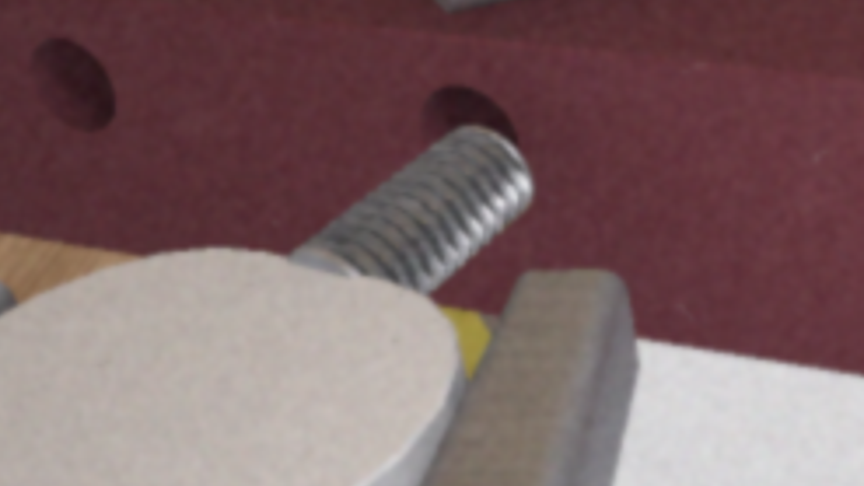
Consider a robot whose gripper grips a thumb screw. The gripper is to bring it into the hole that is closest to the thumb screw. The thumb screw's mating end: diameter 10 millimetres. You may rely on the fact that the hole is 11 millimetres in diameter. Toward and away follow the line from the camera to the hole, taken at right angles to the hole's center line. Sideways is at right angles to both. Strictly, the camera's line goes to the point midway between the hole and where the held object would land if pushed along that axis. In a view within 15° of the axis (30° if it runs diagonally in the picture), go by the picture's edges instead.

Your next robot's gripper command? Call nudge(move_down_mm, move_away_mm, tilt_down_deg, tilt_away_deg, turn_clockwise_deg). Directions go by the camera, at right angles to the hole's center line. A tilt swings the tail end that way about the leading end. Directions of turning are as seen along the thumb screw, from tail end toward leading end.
nudge(-3.6, 5.3, -2, -7, 0)
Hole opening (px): (469, 136)
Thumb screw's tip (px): (490, 169)
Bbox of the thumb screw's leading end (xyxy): [447, 124, 534, 212]
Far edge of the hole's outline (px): (435, 162)
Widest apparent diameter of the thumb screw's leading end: 105 px
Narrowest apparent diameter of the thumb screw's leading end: 67 px
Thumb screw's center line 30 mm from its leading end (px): (217, 393)

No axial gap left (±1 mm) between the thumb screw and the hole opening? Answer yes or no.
No
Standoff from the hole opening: 5.7 mm
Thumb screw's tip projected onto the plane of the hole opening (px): (526, 141)
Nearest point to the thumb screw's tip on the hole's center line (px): (431, 164)
